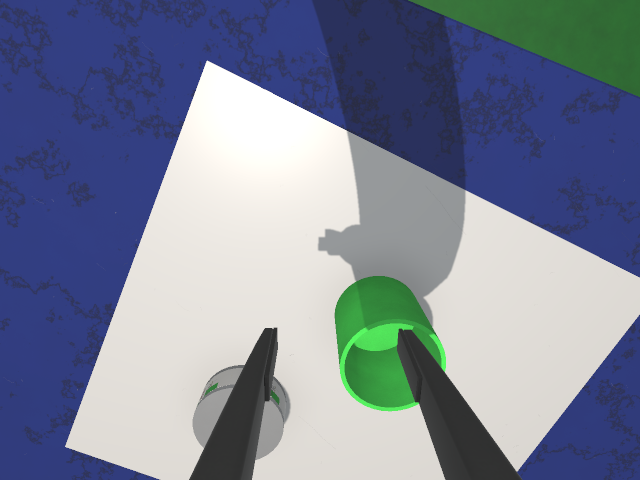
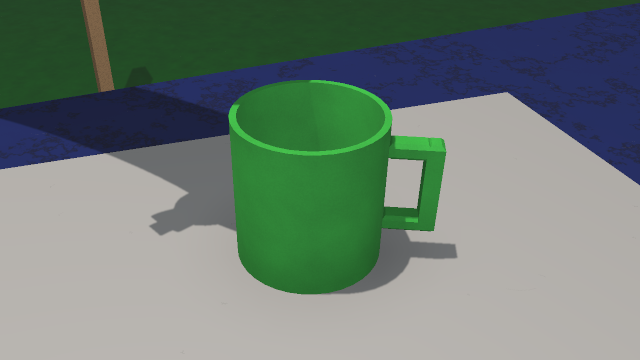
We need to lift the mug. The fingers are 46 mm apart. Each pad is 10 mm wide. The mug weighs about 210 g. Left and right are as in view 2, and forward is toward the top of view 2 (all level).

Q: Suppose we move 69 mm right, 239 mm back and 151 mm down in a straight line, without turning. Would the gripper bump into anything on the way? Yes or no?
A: No
